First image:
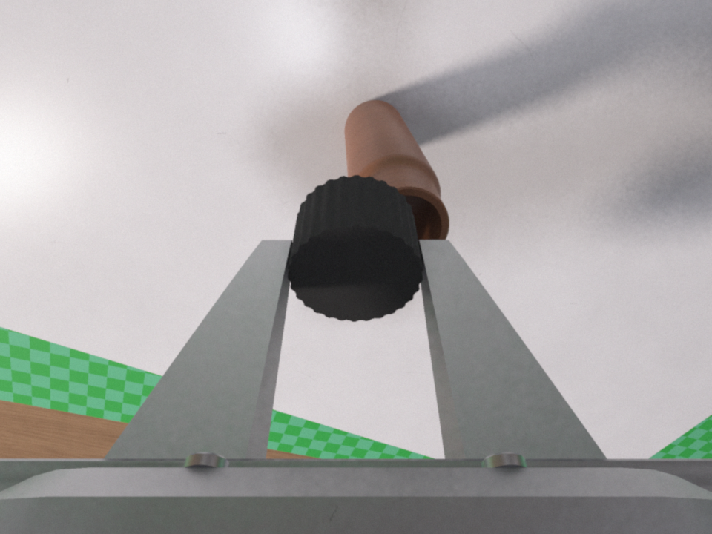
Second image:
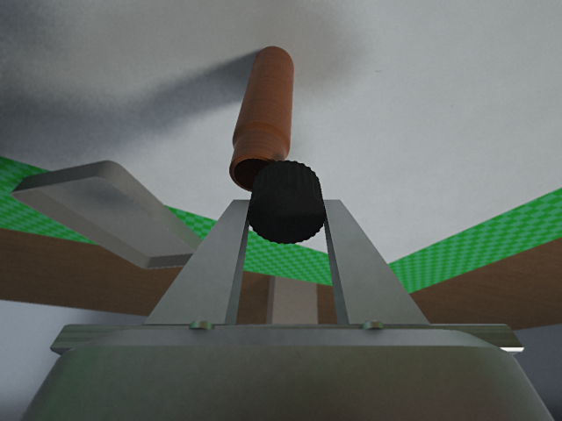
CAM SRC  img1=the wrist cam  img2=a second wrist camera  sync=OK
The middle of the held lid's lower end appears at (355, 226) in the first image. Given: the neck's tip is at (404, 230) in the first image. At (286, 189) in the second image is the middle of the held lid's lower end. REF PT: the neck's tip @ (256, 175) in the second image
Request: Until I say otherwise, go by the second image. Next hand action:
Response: Tilt the held lid's back end 11° away from the camera, pivoting on its leading end. Shift the held lid 14.5 mm left and 2.0 mm toward the camera. Then guide it straight on.
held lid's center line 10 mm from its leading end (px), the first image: (355, 251)
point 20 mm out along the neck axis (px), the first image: (416, 268)
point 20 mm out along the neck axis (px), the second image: (250, 210)
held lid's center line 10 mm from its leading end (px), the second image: (286, 203)
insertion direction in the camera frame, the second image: [0.04, -0.81, 0.59]
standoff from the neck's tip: 4.6 mm
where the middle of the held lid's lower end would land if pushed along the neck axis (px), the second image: (287, 182)
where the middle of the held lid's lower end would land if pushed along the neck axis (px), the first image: (354, 218)
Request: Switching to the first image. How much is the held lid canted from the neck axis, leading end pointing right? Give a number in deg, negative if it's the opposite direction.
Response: 5
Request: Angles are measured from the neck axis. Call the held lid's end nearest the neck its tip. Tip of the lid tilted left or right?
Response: Right
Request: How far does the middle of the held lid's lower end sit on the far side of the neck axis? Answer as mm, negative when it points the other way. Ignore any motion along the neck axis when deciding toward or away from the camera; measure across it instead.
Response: -6.7
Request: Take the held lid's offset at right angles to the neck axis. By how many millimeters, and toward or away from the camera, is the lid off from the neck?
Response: 6.7 mm toward the camera.
